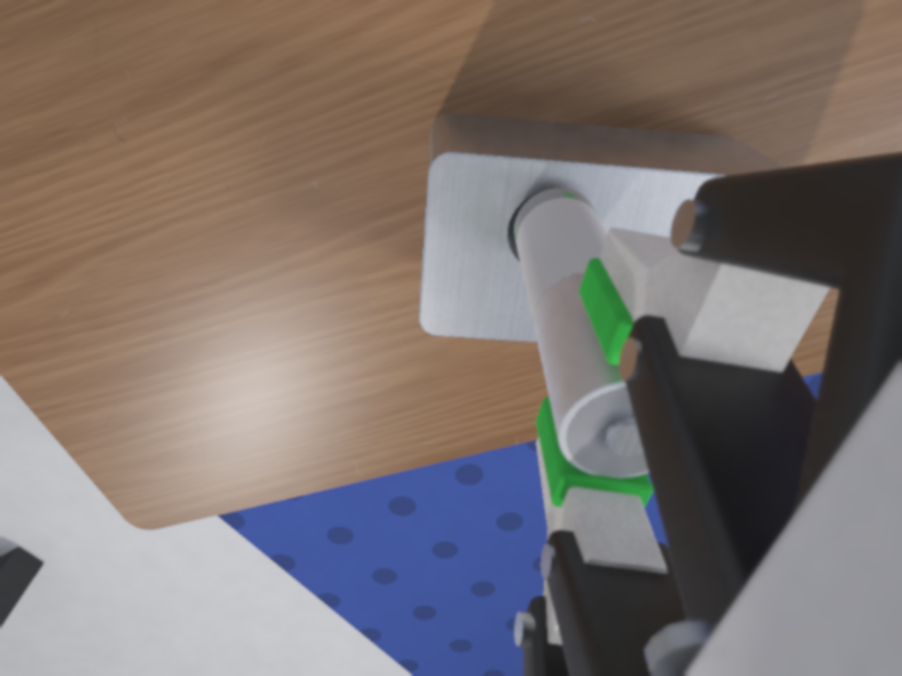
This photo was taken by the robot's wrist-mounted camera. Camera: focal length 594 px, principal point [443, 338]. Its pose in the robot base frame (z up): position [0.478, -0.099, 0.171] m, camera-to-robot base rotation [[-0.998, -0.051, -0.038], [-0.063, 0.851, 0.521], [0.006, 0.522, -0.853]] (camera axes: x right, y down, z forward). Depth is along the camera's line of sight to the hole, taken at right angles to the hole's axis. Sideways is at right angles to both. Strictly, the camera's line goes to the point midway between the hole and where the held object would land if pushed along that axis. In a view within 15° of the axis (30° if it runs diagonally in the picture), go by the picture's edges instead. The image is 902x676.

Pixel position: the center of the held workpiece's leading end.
[555, 226]
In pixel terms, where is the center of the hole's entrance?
[550, 231]
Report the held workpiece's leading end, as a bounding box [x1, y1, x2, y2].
[514, 187, 596, 262]
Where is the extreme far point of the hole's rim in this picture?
[565, 266]
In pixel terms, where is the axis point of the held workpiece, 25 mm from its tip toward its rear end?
[575, 283]
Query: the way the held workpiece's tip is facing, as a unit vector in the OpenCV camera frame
[0.00, -0.58, 0.81]
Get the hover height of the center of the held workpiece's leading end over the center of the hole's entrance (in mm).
2.1
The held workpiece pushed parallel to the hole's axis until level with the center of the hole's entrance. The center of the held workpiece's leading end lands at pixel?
[553, 223]
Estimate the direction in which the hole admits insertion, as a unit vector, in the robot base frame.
[0.00, 0.00, -1.00]
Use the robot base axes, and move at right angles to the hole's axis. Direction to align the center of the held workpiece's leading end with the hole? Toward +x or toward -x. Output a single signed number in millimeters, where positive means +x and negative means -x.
0.5
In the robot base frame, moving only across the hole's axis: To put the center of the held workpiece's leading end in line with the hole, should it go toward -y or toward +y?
+y
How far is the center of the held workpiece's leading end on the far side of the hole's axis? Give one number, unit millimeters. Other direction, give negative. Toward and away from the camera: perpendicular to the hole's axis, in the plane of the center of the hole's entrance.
-1.5
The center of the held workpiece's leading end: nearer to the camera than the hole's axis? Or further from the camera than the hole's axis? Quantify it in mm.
1.5 mm nearer
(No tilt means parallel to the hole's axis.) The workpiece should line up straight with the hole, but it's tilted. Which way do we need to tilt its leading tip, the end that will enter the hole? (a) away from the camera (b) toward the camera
a
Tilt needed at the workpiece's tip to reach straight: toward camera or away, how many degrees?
Away, 3.3°
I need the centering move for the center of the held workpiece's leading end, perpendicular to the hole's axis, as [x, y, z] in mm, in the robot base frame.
[0.5, 2.1, 0.0]
